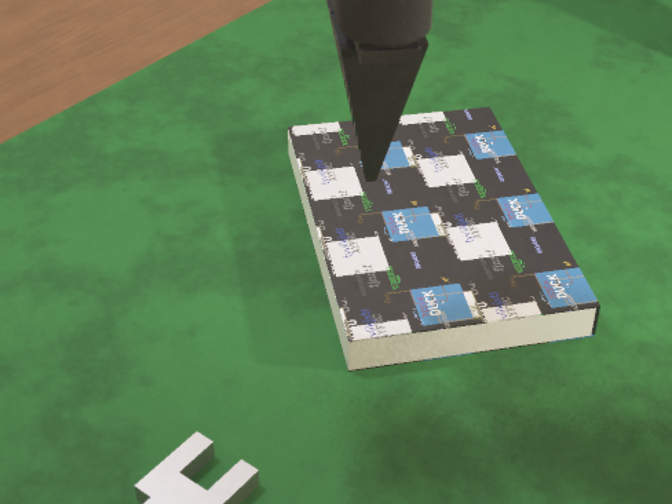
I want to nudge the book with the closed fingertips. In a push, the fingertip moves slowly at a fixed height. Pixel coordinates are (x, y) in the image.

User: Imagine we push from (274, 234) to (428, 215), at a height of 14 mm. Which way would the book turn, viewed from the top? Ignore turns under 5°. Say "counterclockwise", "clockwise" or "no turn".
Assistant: no turn
